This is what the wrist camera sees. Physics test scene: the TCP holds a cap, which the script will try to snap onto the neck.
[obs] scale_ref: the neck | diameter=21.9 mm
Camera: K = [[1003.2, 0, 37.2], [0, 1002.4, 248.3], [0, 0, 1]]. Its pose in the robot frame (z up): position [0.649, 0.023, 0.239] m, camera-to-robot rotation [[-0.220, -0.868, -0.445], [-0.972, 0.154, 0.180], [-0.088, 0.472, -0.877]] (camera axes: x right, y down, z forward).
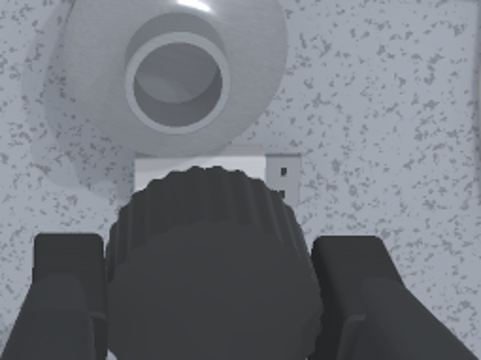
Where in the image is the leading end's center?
[203, 256]
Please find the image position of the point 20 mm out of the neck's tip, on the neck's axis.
[181, 121]
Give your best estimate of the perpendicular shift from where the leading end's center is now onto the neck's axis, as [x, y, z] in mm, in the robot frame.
[5.5, 0.9, 0.0]
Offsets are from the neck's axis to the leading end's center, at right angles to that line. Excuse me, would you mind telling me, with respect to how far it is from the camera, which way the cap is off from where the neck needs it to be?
Too far from the camera
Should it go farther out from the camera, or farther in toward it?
Farther in toward the camera, 5.4 mm.
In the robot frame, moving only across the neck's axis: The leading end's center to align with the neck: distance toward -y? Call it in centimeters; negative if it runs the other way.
-0.09
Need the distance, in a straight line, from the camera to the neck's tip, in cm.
20.7 cm
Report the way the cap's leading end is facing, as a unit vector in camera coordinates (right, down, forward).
[0.10, -0.45, 0.89]
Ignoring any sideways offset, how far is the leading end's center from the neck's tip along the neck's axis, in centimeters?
6.25 cm
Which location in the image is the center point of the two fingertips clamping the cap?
[202, 284]
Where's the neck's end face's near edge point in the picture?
[171, 35]
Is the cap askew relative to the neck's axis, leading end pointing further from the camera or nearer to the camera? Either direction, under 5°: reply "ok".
ok
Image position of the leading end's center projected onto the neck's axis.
[192, 225]
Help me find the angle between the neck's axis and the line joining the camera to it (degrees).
19.1°
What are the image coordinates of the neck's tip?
[177, 85]
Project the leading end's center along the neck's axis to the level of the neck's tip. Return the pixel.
[186, 110]
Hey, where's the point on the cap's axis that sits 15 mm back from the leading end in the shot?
[209, 307]
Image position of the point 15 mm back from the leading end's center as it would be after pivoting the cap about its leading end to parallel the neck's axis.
[210, 308]
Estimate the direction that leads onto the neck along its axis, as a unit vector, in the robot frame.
[0.00, 0.00, -1.00]
